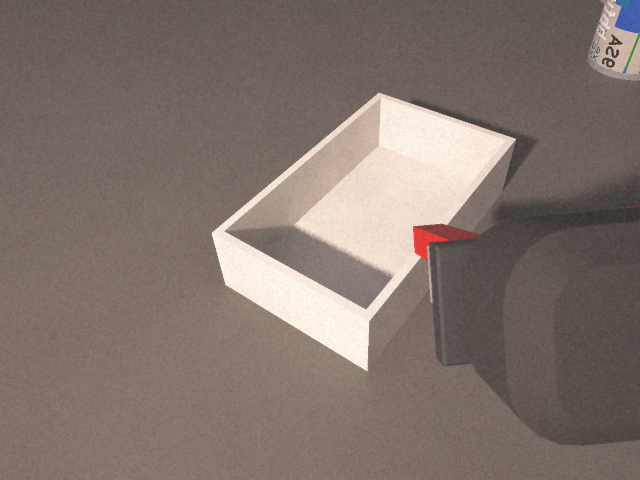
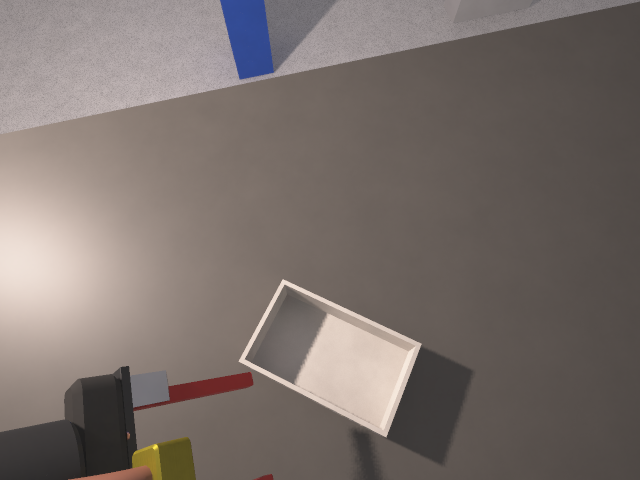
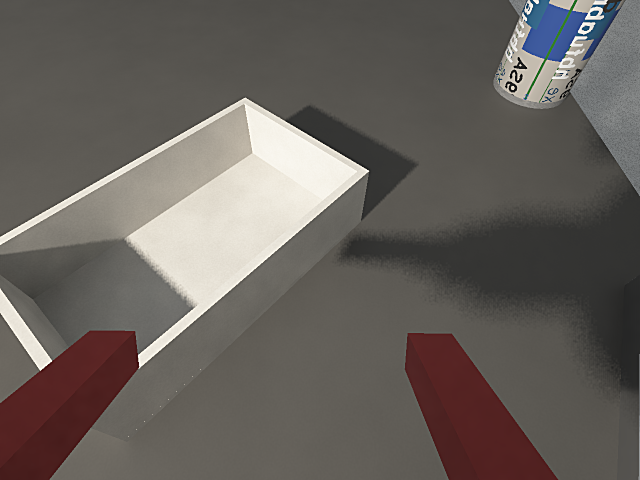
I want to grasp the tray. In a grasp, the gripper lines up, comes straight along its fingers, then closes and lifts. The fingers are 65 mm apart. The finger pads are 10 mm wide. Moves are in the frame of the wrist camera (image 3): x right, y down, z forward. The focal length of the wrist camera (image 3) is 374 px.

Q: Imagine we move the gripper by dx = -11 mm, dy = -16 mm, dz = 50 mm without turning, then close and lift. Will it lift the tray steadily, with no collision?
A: No.

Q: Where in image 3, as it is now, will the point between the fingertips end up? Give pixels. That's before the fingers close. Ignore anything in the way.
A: (259, 267)

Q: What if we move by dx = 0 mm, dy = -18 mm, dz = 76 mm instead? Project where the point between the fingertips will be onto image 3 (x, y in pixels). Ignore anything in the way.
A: (294, 259)

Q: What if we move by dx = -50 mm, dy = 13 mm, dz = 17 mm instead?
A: (110, 374)

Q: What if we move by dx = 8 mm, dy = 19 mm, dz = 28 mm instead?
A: (309, 381)

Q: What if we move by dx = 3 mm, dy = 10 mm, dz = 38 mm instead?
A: (294, 345)

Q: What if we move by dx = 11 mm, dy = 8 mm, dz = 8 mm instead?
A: (317, 368)

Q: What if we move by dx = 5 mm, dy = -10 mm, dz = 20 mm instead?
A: (299, 292)

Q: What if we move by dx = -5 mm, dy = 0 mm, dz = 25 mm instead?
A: (267, 323)
